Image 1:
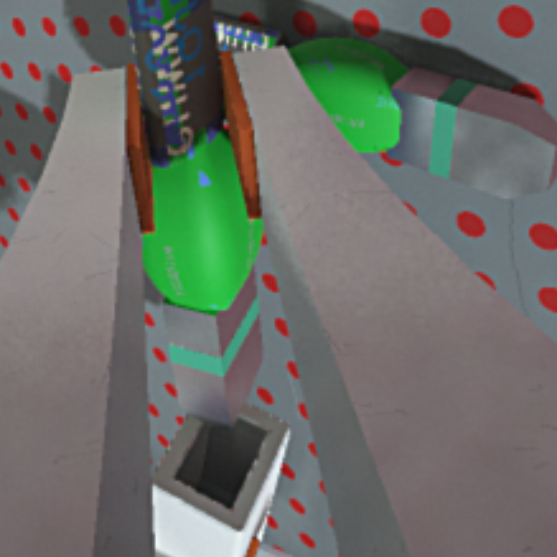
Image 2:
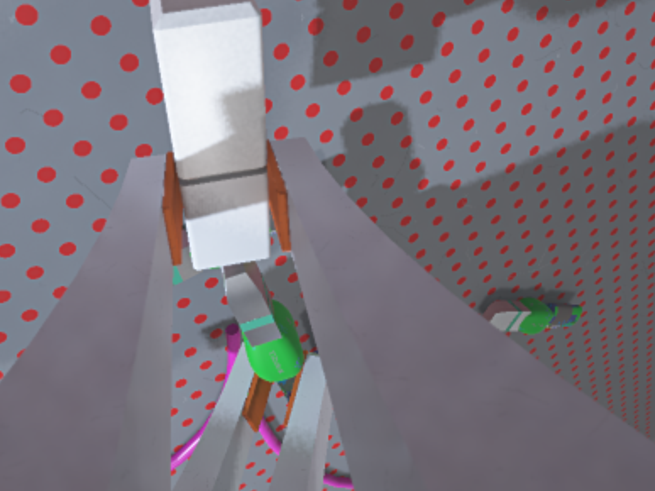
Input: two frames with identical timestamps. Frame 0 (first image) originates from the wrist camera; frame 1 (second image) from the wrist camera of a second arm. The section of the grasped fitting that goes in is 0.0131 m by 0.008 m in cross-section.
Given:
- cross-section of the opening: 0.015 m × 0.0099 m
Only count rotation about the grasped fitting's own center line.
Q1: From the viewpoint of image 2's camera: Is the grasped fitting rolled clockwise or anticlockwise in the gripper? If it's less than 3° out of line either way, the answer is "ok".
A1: Anticlockwise
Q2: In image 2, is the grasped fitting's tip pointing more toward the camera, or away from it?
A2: Toward
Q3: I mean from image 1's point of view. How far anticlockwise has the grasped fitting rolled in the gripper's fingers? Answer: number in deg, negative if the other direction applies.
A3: -30
